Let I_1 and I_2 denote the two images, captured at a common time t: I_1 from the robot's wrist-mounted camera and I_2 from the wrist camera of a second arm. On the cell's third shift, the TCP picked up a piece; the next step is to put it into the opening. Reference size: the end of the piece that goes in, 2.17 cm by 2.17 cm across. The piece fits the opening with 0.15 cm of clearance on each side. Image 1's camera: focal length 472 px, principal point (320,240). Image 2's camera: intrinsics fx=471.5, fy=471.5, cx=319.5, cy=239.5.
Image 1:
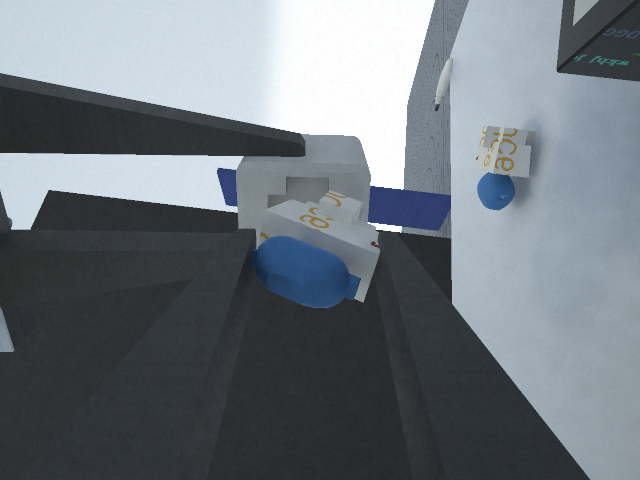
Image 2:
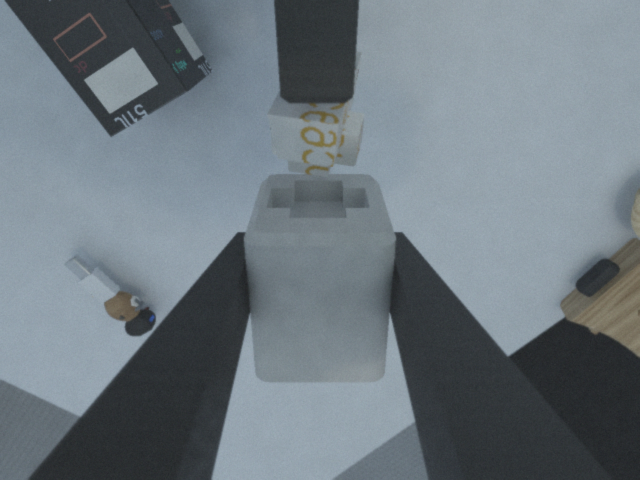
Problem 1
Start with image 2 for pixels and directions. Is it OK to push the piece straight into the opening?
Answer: No. Swing the piece's tail end 21° away from the viewer, pivoting on its tip. Roll it 12° anticlockwise, as seen from its tail end. Move the piece 10 mm toward the viewer. Then guide it straight in.

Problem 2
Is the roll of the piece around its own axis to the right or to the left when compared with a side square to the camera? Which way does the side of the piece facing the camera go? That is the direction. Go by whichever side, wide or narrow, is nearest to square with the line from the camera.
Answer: left

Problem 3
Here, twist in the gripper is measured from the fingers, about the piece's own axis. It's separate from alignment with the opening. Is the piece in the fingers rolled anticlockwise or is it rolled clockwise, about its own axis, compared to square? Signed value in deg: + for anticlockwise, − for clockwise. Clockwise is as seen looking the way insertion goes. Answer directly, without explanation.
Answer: -12

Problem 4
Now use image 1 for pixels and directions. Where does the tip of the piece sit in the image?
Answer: (338,227)

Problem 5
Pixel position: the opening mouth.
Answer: (307,214)

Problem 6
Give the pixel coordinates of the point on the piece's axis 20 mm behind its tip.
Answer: (313,257)

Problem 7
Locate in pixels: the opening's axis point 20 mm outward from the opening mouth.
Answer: (304,242)

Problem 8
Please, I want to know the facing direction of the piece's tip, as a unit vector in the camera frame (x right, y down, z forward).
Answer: [0.36, -0.41, 0.84]

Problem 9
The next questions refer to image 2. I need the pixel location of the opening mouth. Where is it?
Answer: (318,197)

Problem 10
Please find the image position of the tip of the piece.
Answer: (317,149)

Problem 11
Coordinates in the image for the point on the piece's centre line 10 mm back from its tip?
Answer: (318,116)

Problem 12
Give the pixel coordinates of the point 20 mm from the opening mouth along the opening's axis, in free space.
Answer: (318,117)

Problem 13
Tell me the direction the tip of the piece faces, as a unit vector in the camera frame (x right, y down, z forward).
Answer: [-0.02, 0.67, 0.74]

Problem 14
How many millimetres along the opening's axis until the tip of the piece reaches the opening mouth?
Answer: 10 mm

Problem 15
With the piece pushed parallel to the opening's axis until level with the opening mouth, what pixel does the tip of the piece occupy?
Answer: (317,183)

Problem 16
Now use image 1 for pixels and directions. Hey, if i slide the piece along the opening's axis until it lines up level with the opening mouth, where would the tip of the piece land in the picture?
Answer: (337,215)
